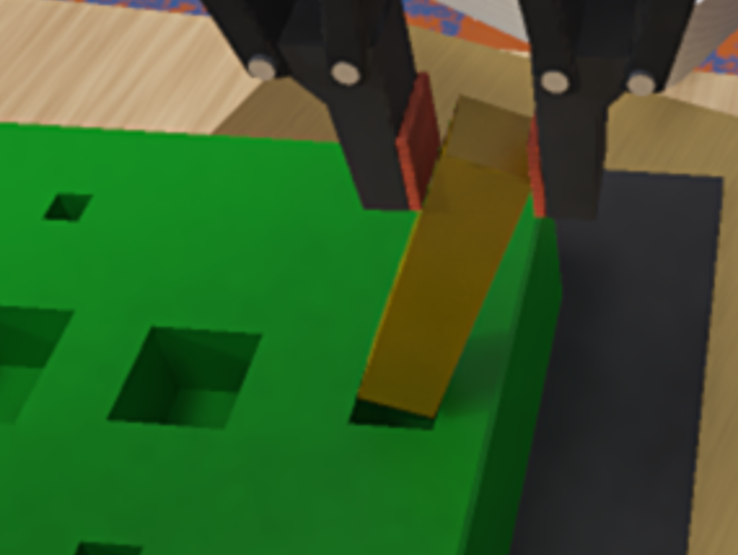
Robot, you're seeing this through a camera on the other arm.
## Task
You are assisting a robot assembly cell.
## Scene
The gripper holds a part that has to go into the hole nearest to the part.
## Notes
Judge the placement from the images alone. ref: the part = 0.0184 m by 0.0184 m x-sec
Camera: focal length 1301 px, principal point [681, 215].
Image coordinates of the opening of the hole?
[400, 391]
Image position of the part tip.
[403, 377]
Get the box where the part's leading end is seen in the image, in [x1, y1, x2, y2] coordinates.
[360, 339, 444, 415]
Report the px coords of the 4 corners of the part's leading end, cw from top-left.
[376, 339], [444, 358], [430, 415], [360, 396]
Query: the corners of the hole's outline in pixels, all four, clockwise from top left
[369, 354], [452, 360], [433, 430], [347, 424]
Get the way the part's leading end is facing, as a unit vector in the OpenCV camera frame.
[-0.36, 0.63, 0.69]
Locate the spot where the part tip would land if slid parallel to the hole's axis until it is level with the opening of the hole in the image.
[406, 389]
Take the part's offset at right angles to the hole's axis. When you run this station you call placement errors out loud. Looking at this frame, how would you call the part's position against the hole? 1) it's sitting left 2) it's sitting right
2
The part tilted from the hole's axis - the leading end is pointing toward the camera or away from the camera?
away
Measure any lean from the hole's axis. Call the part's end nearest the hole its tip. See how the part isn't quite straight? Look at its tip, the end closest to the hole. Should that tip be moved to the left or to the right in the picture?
Right
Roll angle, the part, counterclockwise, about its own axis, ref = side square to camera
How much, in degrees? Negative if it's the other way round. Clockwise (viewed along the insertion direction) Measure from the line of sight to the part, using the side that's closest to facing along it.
5
